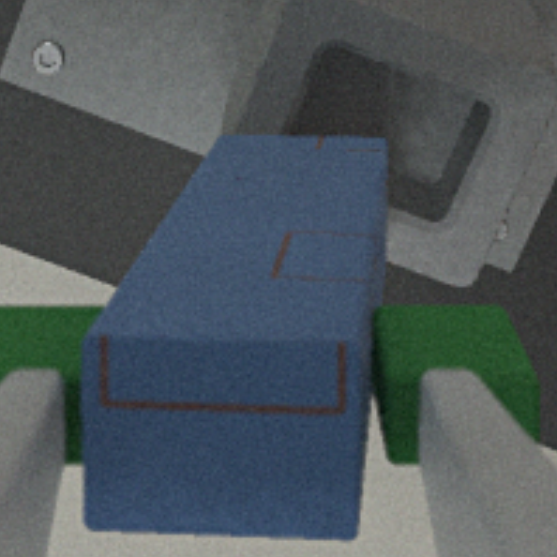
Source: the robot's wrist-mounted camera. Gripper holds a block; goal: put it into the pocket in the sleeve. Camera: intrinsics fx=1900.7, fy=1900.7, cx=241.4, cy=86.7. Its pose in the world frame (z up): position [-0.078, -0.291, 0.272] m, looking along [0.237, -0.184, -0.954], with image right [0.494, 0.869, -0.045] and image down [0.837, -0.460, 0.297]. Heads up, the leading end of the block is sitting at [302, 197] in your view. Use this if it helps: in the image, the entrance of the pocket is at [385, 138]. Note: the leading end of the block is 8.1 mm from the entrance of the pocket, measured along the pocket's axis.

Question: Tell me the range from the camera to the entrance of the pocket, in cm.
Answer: 22.3 cm
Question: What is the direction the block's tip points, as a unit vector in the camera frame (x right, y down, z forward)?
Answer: [0.10, -0.14, 0.99]
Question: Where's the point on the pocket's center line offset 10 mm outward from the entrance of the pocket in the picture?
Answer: [387, 167]
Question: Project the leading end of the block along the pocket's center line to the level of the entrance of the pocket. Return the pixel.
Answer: [303, 173]
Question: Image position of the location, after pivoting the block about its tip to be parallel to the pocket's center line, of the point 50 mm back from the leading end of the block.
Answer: [293, 395]
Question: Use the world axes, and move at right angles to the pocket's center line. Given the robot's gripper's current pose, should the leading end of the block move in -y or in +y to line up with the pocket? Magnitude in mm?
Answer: +y, 11 mm
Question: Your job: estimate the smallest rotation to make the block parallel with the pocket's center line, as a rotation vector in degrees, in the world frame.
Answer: [2, 10, 0]
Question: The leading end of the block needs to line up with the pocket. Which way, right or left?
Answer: right
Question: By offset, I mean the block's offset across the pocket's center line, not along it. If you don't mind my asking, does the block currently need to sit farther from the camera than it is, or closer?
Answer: closer
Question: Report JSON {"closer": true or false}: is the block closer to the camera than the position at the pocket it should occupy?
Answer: {"closer": false}
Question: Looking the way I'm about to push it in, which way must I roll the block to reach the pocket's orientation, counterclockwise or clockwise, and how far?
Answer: Clockwise, 22°.
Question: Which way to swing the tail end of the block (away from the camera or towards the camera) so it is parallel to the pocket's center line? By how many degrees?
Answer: away, 9°
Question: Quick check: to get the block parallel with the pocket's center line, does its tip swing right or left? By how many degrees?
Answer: left, 3°
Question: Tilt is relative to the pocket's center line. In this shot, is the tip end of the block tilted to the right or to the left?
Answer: It's tilted to the right.
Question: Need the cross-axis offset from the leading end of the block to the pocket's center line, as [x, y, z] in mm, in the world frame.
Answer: [0.8, 10.6, 0.0]
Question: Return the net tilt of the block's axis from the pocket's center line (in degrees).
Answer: 10°
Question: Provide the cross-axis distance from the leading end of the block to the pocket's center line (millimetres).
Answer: 11 mm
